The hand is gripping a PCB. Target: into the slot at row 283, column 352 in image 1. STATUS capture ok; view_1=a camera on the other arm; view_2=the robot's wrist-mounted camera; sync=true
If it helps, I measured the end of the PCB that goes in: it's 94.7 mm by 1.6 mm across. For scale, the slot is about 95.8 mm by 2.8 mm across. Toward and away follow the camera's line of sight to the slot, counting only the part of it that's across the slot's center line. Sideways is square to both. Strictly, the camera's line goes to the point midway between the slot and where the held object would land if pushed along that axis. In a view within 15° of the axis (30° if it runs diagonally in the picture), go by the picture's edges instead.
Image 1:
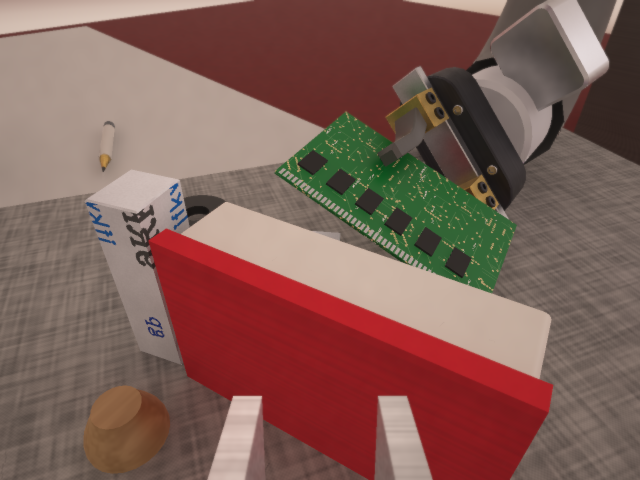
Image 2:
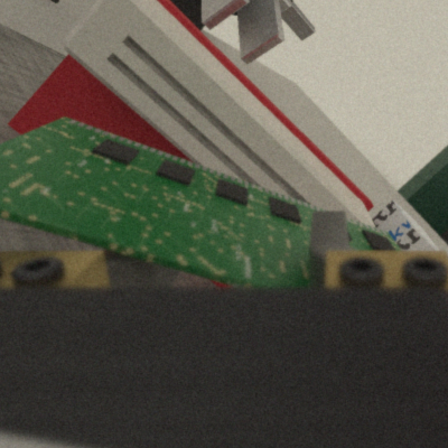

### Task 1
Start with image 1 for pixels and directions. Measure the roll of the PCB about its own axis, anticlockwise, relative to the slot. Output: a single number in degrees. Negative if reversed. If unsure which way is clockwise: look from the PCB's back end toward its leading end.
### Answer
22.7
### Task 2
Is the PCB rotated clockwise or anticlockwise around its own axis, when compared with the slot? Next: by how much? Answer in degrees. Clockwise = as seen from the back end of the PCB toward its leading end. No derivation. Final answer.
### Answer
anticlockwise, 22.7°
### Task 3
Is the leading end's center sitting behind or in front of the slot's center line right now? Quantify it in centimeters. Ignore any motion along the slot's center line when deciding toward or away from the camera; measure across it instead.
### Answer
in front, 0.29 cm
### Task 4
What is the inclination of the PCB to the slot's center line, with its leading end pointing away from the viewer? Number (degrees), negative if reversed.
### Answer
3.4
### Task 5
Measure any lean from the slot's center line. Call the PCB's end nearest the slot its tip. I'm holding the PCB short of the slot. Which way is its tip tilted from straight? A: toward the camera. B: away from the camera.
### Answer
B
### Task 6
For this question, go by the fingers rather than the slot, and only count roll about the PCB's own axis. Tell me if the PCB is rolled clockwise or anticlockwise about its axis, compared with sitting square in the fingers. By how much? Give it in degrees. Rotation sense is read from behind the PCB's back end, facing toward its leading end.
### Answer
clockwise, 23.5°
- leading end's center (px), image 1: (375, 242)
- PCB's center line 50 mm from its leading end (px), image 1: (420, 178)
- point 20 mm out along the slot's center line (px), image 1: (376, 251)
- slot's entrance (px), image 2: (233, 167)
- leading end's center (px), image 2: (241, 182)
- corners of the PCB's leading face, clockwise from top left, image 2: (74, 120), (381, 229), (379, 234), (73, 125)
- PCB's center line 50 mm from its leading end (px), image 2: (239, 257)
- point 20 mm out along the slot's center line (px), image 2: (229, 187)
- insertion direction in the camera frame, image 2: [-0.12, -0.36, 0.93]
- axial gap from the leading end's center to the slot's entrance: 2.07 cm
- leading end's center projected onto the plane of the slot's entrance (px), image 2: (244, 161)
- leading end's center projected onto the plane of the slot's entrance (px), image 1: (350, 274)
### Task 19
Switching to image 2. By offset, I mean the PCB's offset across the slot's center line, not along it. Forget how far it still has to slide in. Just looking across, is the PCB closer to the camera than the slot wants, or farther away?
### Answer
closer
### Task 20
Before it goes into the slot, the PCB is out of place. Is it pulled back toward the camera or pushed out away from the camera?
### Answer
Pulled back
